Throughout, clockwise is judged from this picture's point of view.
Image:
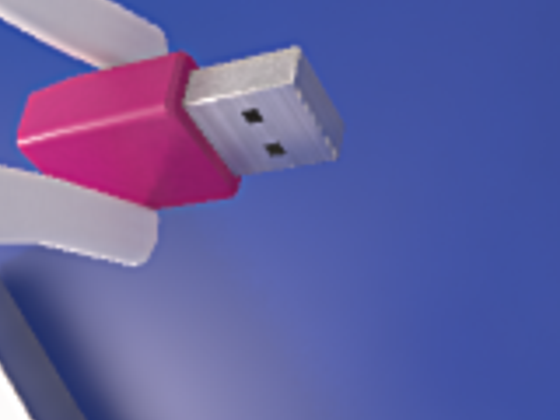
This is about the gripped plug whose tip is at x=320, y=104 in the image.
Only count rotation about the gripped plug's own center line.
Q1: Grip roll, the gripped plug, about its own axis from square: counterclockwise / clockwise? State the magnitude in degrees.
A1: clockwise, 25°
